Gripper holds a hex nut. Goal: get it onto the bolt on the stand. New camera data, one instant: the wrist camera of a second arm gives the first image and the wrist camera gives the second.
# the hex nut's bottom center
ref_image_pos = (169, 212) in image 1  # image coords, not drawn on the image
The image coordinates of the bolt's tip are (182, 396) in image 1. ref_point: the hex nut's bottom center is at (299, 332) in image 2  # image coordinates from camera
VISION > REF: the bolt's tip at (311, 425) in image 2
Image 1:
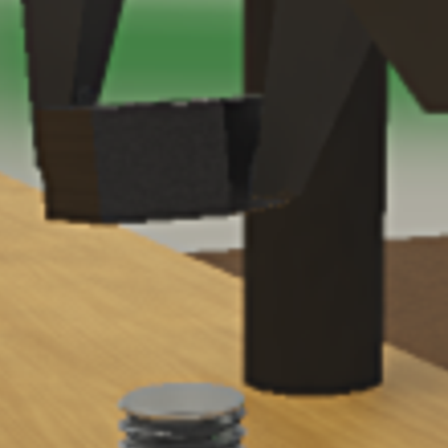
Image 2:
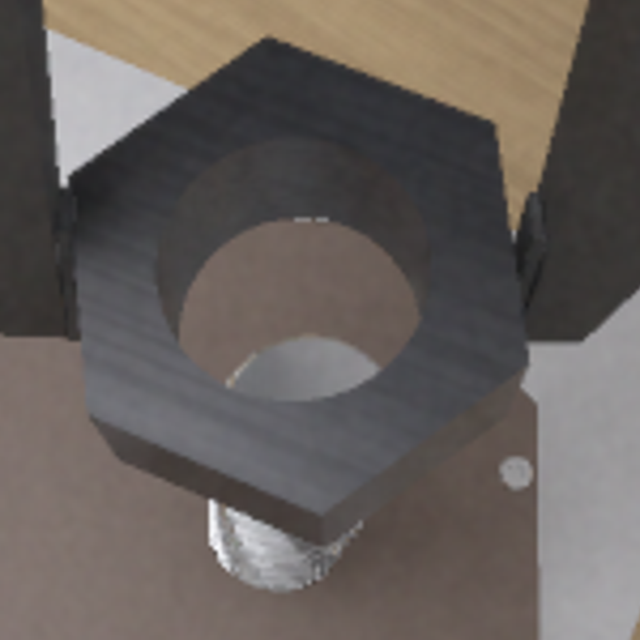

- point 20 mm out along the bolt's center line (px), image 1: (181, 292)
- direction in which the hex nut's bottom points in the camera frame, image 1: [0.06, 0.99, 0.12]
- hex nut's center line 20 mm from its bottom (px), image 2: (293, 268)
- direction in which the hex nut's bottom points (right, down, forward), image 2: [0.08, 0.19, 0.98]
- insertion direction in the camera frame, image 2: [-0.01, 0.19, 0.98]
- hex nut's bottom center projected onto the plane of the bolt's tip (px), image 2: (280, 410)
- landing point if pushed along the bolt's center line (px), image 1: (171, 392)

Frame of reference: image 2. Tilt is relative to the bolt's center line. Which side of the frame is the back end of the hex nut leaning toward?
Left

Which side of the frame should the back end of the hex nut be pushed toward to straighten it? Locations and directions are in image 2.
Right

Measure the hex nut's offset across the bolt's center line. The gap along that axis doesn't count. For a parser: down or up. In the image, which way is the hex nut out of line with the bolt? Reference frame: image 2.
up

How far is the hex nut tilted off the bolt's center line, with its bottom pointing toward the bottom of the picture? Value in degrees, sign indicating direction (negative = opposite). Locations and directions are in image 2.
0.2

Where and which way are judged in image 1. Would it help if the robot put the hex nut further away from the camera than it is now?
No
